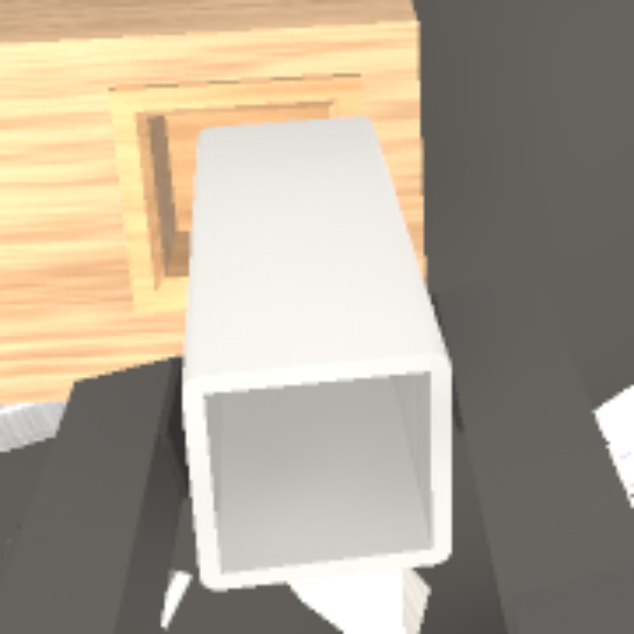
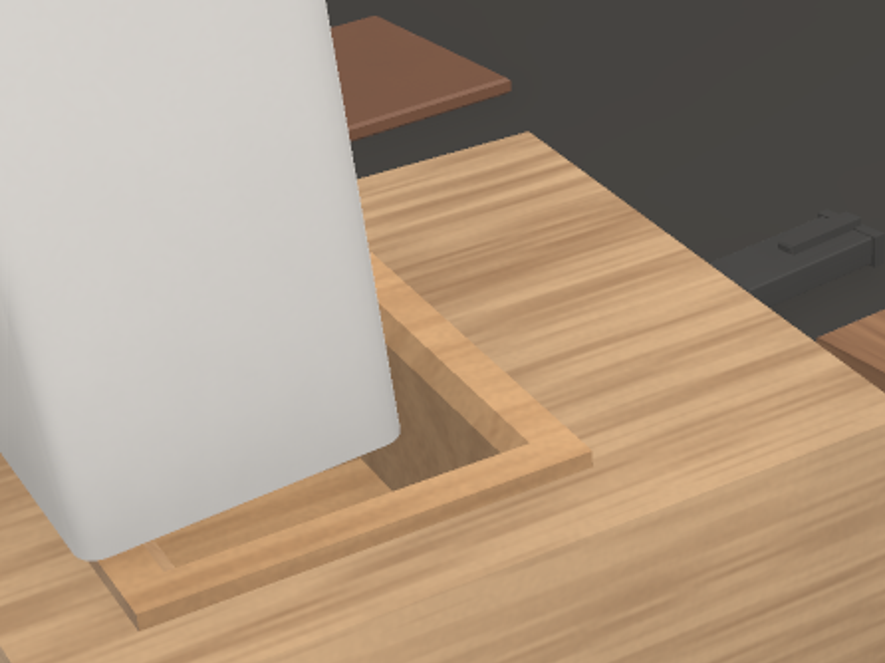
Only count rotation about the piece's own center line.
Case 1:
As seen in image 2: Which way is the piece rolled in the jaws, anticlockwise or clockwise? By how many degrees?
clockwise, 12°
